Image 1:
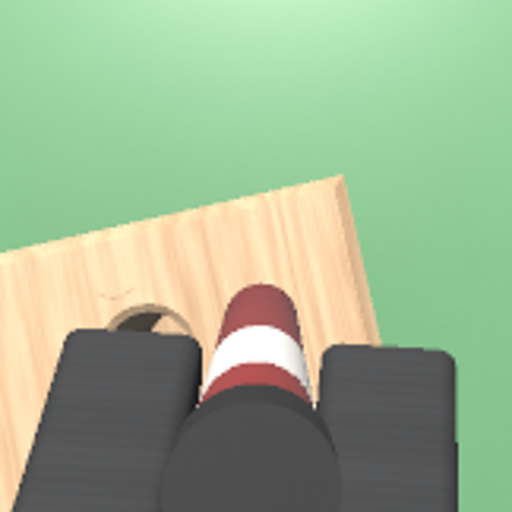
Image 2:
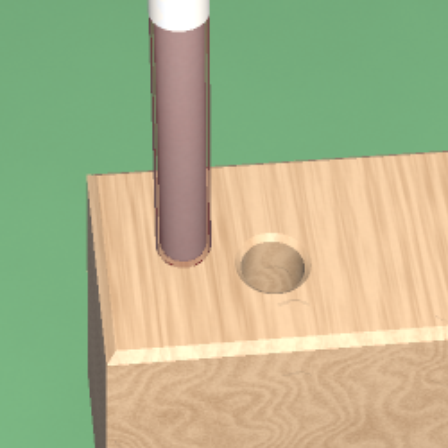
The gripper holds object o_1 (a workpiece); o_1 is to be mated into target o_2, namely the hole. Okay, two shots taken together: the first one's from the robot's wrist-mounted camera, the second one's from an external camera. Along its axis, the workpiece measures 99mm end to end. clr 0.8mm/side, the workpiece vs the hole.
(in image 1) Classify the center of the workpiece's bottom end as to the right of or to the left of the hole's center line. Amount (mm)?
13.8 mm right
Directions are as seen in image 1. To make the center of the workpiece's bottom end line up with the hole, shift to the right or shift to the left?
Left
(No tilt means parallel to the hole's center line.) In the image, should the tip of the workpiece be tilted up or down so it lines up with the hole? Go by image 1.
down
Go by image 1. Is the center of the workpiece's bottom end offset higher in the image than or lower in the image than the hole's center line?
Higher
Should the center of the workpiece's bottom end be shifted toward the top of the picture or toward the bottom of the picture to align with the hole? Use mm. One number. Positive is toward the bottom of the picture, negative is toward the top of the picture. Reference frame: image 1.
4.2
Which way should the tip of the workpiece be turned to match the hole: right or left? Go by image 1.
Right
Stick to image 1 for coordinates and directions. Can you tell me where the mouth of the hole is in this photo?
(147, 354)
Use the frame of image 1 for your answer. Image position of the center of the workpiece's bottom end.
(261, 319)
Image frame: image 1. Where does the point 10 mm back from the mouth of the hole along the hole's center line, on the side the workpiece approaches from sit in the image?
(136, 357)
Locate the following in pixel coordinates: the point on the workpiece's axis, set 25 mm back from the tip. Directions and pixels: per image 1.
(259, 344)
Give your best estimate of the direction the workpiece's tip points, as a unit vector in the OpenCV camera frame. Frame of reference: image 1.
[-0.12, 0.07, 0.99]
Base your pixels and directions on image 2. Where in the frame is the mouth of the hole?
(273, 263)
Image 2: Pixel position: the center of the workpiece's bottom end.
(183, 249)
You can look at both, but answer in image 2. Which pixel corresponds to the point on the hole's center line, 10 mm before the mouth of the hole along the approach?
(276, 223)
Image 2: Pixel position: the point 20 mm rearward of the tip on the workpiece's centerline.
(181, 157)
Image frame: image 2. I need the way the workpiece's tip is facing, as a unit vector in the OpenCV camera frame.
[-0.01, 0.71, 0.70]
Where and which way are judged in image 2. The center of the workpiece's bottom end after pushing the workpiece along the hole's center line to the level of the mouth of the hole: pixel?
(182, 274)
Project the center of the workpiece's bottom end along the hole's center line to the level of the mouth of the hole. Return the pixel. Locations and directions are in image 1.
(263, 318)
